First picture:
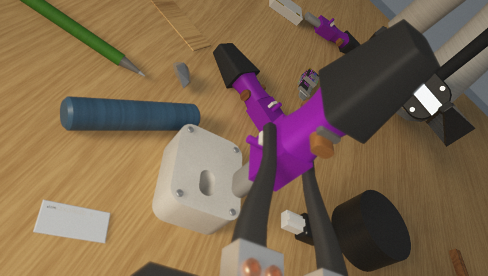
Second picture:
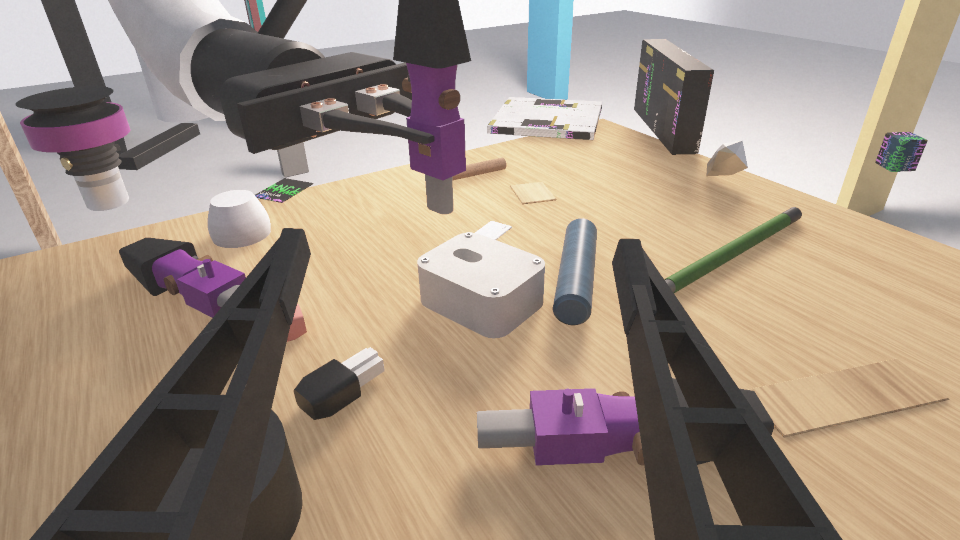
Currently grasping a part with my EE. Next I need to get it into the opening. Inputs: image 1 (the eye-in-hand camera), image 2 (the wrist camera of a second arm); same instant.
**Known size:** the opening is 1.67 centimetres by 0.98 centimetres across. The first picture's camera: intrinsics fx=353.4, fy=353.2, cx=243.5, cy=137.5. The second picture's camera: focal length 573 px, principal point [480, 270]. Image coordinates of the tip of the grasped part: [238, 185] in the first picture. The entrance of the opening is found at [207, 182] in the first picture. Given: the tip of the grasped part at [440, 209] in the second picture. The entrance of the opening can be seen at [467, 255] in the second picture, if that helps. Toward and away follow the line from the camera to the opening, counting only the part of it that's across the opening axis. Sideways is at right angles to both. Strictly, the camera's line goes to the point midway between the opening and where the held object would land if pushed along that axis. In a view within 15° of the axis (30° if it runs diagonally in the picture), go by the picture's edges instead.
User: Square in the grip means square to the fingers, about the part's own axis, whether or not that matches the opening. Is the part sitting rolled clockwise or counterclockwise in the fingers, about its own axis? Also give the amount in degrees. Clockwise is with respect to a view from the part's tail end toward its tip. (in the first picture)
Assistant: 0.0°
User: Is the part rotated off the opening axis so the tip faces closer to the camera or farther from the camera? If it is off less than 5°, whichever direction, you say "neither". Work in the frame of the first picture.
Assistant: neither
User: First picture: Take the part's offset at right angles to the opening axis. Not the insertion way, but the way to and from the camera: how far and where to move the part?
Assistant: 6.3 mm farther from the camera
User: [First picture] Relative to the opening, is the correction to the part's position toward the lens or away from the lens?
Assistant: Away from the lens
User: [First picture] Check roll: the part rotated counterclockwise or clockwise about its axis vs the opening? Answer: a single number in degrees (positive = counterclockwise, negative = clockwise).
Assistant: -1.7
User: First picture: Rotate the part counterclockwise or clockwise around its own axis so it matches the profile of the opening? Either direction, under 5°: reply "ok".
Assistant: ok
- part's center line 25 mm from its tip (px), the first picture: [268, 161]
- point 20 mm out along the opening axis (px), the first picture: [226, 166]
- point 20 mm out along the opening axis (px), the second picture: [466, 220]
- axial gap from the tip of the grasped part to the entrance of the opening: 24.5 mm
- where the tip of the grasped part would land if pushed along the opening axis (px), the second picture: [443, 252]
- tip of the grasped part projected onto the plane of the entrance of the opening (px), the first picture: [213, 204]
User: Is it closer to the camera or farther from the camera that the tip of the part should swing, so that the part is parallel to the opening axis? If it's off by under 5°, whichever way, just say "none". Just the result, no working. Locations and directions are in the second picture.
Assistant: none
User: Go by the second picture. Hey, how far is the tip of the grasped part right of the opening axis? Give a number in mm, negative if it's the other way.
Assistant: -12.5
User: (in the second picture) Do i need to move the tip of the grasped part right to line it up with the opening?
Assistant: yes
